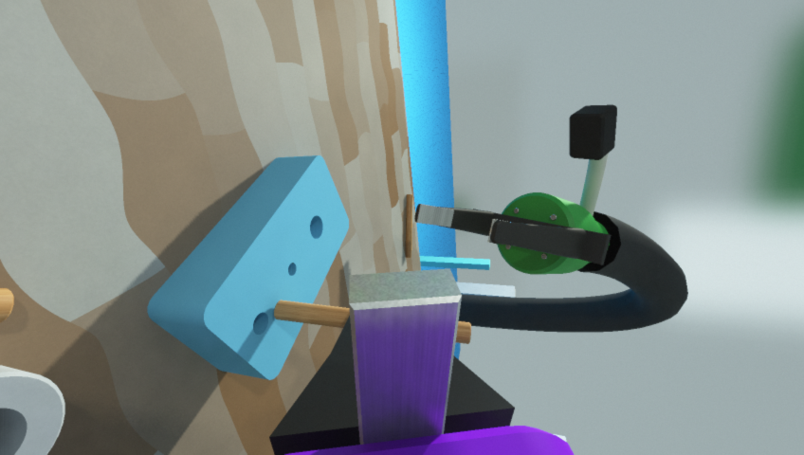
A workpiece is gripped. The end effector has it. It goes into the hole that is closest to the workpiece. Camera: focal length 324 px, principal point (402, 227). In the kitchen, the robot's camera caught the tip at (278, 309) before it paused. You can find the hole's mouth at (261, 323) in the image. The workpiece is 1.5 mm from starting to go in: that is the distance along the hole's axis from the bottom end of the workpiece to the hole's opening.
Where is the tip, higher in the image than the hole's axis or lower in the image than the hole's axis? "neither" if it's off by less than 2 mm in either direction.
Higher

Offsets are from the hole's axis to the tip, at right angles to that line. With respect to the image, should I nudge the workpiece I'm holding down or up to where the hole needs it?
down

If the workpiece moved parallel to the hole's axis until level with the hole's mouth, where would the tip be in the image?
(274, 309)

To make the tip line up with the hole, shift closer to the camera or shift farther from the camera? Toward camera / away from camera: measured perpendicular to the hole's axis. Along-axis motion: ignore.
Closer

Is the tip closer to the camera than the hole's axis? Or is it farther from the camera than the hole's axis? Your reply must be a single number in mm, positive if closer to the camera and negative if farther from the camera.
-4.8

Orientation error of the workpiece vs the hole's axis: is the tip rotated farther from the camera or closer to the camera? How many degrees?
Closer, 11°

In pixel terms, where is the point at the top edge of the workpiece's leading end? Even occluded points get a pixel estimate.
(280, 300)

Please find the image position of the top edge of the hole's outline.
(263, 312)
